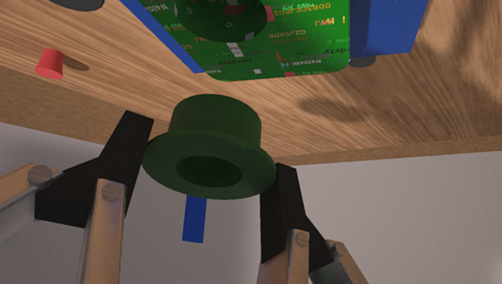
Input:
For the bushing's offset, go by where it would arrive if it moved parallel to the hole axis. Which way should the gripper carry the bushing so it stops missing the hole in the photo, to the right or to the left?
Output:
It should carry it to the left.
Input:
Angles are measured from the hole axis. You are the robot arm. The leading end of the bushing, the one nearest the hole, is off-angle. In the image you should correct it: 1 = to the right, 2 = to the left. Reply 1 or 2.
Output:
2
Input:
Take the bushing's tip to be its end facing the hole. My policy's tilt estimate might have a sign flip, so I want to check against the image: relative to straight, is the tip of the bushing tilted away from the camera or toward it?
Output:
The tip is tilted away from the camera.
